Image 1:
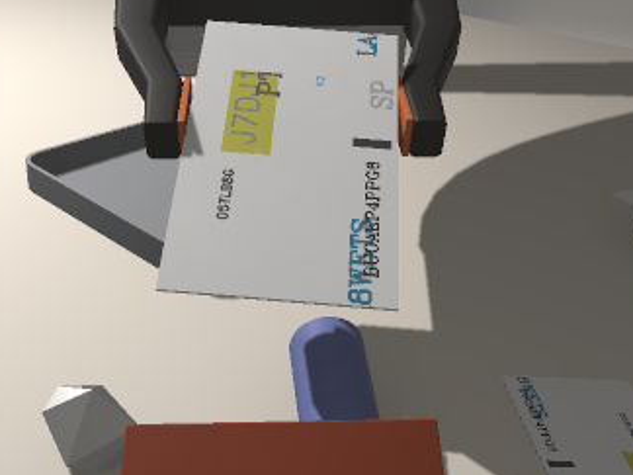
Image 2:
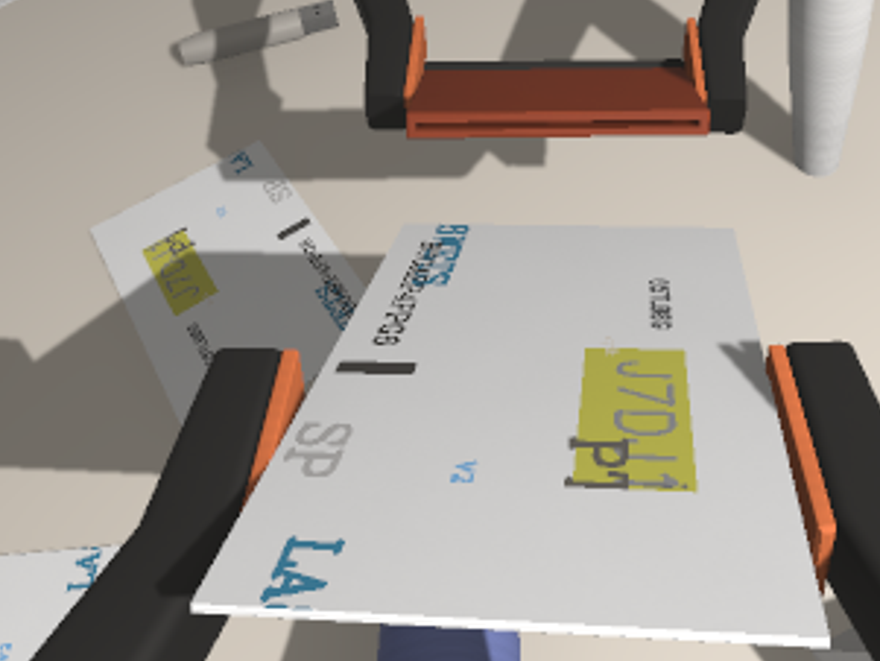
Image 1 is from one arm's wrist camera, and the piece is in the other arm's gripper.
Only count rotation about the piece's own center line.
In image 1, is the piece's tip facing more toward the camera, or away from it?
Toward
